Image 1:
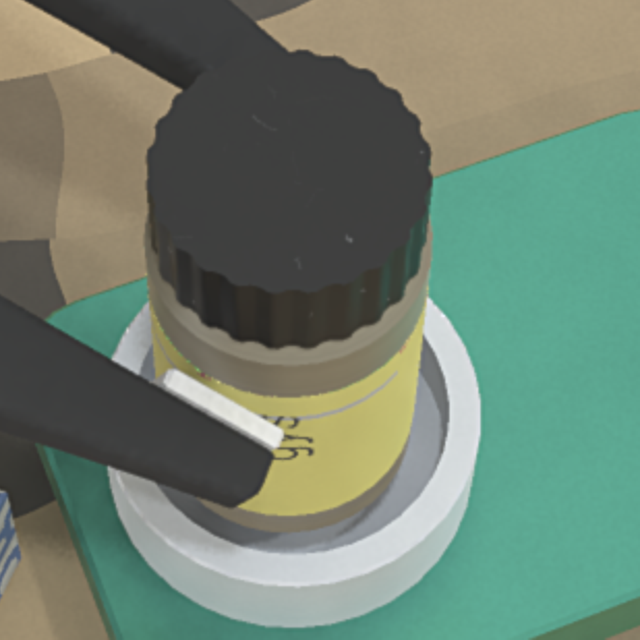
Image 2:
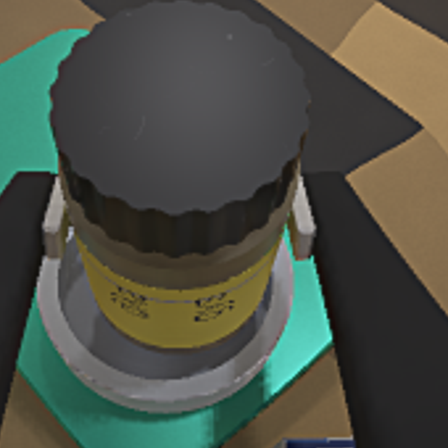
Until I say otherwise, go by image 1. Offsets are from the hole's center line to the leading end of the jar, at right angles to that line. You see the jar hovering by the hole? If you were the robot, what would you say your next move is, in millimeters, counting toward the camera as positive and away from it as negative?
-2.3 mm

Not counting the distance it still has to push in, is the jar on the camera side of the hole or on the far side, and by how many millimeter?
On the camera side, 2.3 mm.

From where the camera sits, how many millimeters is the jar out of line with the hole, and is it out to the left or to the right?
0.7 mm, to the left

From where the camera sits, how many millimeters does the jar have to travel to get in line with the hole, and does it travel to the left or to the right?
0.7 mm, to the right
